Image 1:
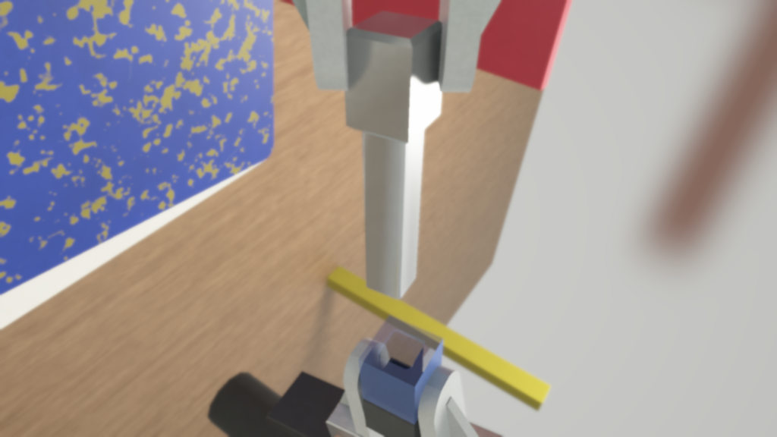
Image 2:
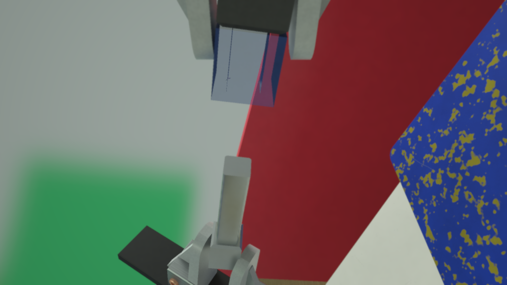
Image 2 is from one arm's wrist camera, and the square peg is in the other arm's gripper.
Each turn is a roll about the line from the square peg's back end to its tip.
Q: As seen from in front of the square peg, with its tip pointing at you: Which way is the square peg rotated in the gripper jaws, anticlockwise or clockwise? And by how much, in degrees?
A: 28 degrees anticlockwise

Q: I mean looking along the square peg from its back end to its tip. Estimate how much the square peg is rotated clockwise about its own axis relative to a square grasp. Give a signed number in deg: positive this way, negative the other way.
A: 28
